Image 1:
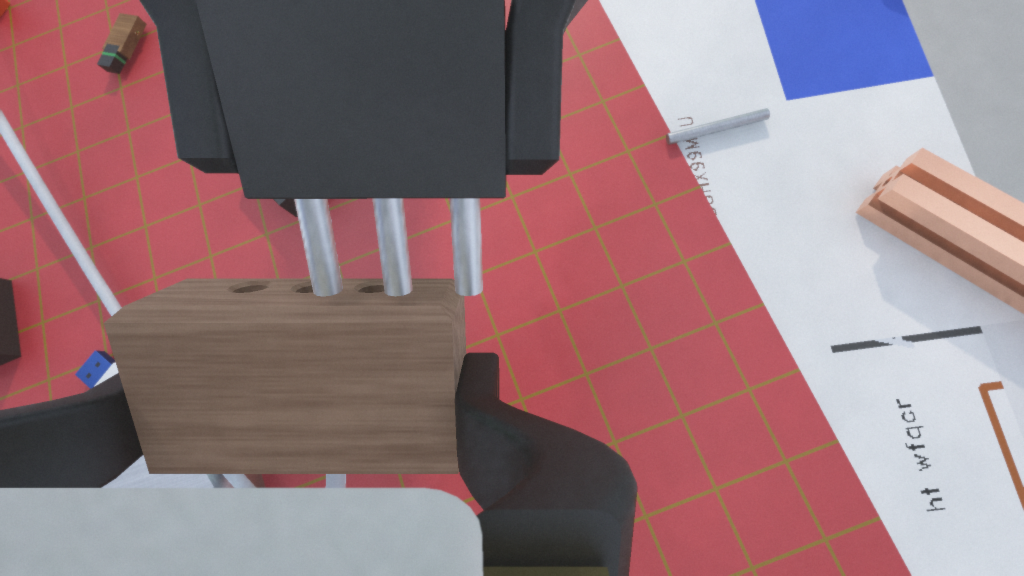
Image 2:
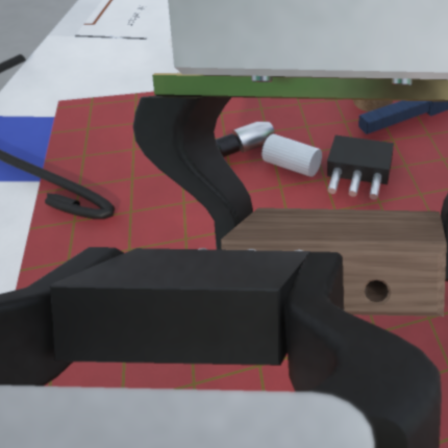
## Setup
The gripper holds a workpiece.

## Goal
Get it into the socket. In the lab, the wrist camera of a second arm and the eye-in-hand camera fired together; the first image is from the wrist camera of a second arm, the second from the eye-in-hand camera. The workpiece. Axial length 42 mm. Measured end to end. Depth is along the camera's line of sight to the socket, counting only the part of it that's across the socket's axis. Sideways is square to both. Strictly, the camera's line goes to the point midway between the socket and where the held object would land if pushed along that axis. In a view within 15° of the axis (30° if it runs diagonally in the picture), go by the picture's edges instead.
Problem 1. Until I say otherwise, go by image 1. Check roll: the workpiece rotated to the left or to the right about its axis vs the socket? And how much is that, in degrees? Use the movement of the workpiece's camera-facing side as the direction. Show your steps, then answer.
Across its leading end, its midline runs from [315, 290] to [481, 290]
Matched to the socket, that would run from [315, 290] to [481, 290]
So it's rolled about 0°
Answer: 0°
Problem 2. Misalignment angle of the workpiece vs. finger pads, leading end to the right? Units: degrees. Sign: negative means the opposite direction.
0
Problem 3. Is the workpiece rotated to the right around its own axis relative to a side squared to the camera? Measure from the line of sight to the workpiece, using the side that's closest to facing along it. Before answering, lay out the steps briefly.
Across its leading end, its midline runs from [315, 290] to [481, 290]
Square to the camera, that would run from [309, 300] to [480, 281]
So it's rolled about 15° to the left
Answer: No
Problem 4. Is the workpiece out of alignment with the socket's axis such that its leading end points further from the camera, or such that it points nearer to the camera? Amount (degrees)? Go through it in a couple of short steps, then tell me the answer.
If it were straight, the workpiece would be seen about 72° from end-on
It's seen about 66° from end-on
Its back end leans 72 - 66 = 6° nearer to the camera, so its leading end points further from the camera
Answer: Further, 6°
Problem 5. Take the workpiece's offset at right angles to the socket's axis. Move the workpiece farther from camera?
Yes
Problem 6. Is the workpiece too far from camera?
No
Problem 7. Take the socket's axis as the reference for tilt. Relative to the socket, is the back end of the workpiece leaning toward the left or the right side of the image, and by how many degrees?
Toward the left side, 2 degrees
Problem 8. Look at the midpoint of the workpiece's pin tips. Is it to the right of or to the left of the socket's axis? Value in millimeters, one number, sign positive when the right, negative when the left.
14.6
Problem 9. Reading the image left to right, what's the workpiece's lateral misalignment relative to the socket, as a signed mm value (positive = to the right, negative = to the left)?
+14.6 mm
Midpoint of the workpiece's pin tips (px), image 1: [398, 290]
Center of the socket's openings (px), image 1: [312, 286]
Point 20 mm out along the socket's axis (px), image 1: [297, 180]
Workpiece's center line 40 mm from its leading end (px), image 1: [367, 20]
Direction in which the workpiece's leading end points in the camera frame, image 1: [0.00, 0.91, 0.42]
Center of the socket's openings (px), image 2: [330, 291]
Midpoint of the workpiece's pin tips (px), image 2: [251, 258]
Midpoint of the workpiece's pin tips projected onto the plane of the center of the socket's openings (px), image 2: [254, 254]
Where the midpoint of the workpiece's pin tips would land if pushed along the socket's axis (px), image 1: [399, 304]
